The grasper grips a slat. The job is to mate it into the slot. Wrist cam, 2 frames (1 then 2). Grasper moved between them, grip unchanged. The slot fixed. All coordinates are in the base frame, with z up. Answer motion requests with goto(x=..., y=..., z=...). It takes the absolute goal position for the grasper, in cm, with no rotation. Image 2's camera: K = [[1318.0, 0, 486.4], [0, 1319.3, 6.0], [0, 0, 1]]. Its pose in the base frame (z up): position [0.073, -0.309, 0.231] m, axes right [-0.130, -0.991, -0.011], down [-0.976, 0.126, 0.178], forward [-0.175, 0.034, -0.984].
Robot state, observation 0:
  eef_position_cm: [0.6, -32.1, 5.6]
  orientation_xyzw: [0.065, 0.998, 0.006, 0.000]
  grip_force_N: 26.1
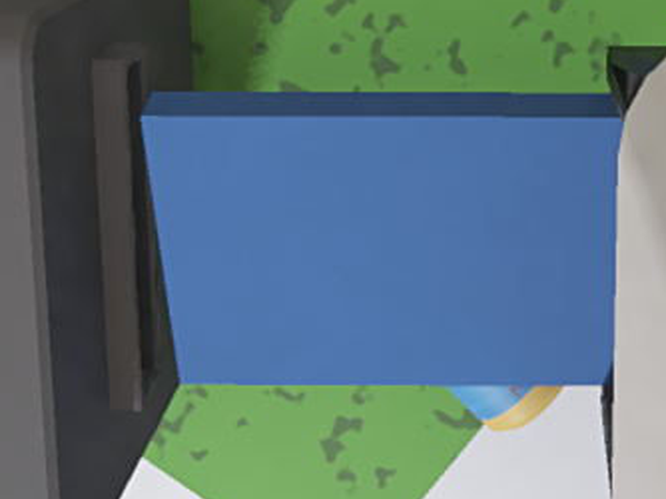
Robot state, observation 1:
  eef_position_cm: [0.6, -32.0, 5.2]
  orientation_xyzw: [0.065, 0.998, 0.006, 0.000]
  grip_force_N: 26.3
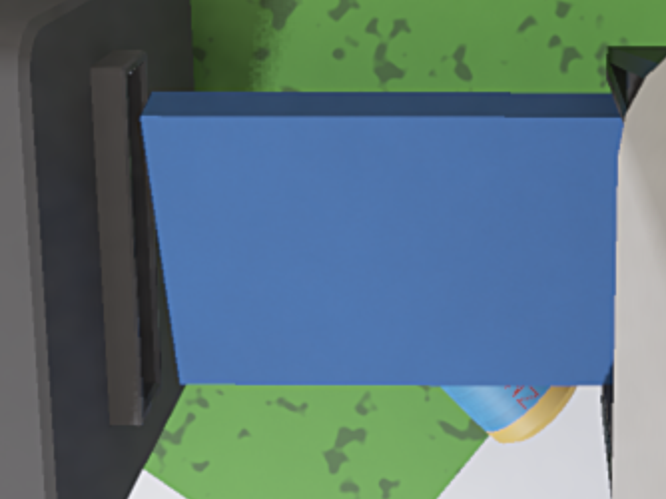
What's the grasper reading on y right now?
-32.0 cm
